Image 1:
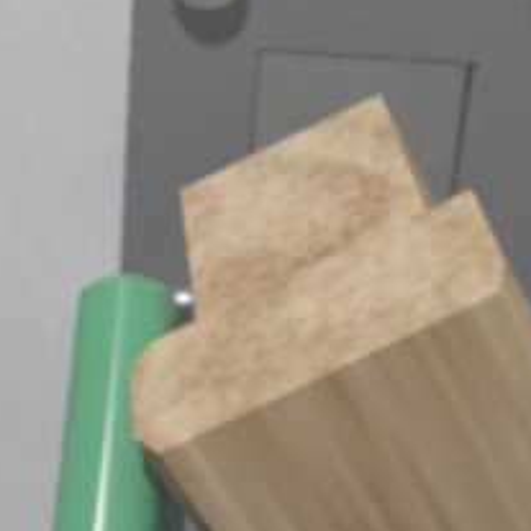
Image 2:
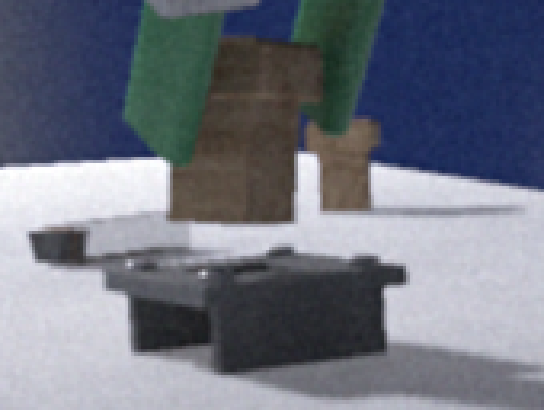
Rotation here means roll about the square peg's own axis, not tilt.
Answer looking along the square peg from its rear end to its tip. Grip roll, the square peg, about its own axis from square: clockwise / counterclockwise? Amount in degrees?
24° counterclockwise
